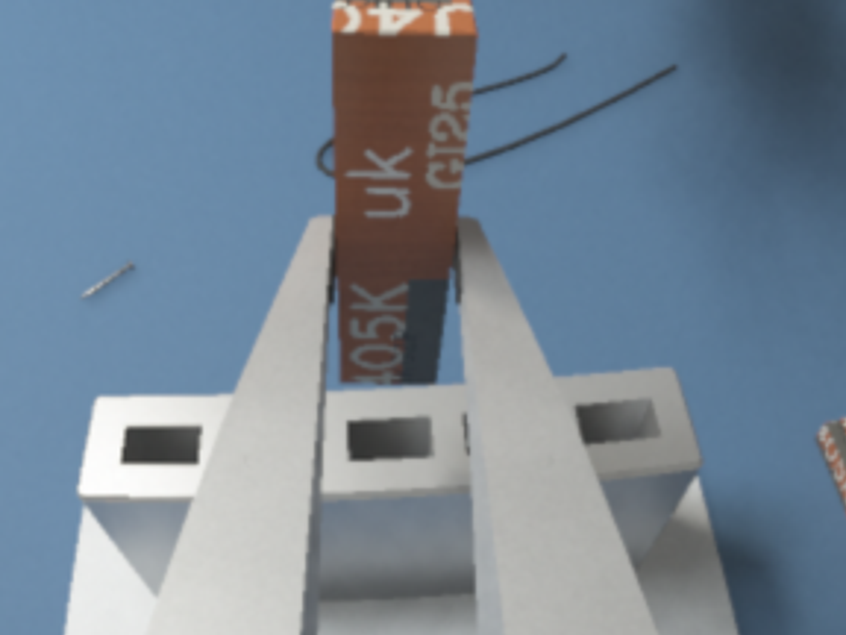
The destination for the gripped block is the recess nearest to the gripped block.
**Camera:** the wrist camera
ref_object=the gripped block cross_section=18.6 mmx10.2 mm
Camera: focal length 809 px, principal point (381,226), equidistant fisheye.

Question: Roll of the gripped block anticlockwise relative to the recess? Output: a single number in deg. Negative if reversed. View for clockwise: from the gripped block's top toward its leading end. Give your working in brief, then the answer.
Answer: Across its leading end, its midline runs from (340,363) to (435,364)
Matched to the recess, that would run from (340,365) to (435,363)
So it's rolled about 2° clockwise
=> -2
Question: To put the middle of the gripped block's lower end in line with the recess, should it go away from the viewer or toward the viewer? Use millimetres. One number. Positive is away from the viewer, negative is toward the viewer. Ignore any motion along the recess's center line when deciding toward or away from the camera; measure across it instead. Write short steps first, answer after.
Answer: Leading end at (388,364), recess at (389,438)
Gap along the axis ≈ 32.1 mm
Pushed straight in, it lands at (391,445)
Its miss has a component of 6.9 px toward the viewer
Scale that way ≈ 3.74 px/mm
Offset = 6.9 / 3.74 = 1.8 mm
=> 1.8
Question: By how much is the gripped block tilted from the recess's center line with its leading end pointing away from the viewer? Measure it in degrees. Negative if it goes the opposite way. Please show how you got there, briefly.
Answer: Leading end at (388,364)
50 mm back along its center line: (397,169)
If it were straight, that would be at (379,170)
The difference has a component of 0.2 px away from the viewer
At about 4.3 px/mm, that's 0.2 / 4.3 = 0.0 mm
Its top leans asin(0.0 / 50) = 0° that way
=> 0
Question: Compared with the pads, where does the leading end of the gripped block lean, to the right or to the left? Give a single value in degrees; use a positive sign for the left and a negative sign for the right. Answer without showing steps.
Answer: 1
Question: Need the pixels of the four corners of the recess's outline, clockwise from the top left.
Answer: (346,420), (430,415), (434,457), (347,462)
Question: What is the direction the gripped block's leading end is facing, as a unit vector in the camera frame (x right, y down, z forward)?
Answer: [-0.02, 0.71, 0.70]
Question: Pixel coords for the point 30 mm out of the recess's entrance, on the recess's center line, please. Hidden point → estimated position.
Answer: (386,363)
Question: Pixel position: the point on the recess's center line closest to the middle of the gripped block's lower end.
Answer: (386,356)
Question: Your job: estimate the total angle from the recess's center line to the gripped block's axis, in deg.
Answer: 3
